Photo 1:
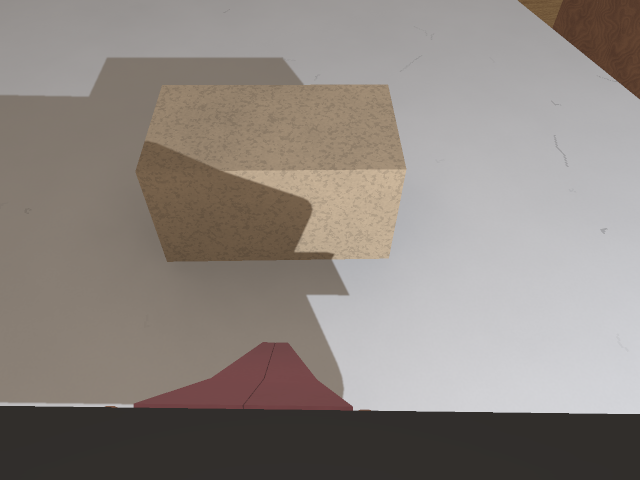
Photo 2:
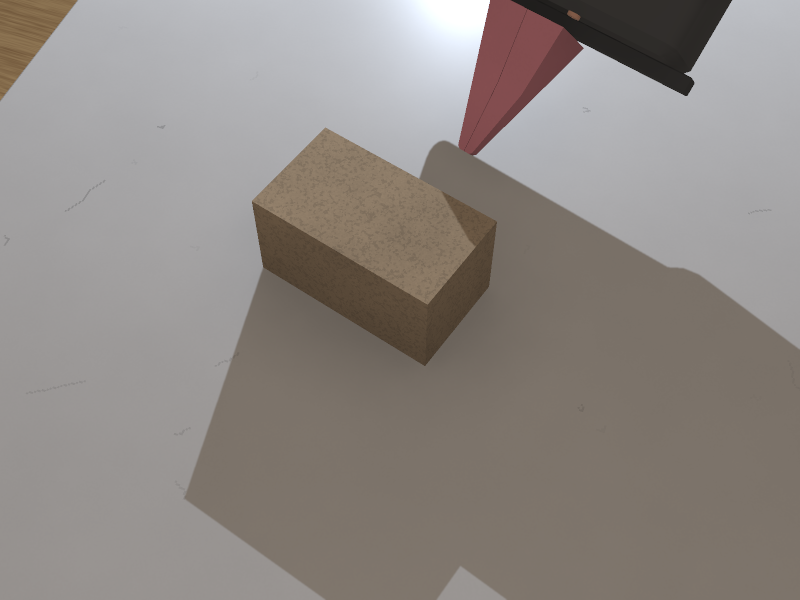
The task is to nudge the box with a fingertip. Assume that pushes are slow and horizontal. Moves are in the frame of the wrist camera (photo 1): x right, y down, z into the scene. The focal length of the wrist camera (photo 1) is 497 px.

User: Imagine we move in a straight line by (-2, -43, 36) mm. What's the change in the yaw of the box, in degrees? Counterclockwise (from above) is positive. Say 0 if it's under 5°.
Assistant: 0

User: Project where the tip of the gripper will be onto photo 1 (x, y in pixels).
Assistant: (279, 198)

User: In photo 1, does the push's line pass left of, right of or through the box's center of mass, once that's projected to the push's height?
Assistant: Through it

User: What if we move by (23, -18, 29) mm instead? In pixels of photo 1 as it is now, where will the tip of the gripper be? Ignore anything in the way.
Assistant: (356, 272)

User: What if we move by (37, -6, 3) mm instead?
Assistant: (415, 325)

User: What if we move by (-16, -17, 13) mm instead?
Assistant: (223, 282)

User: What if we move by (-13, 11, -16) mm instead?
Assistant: (214, 413)
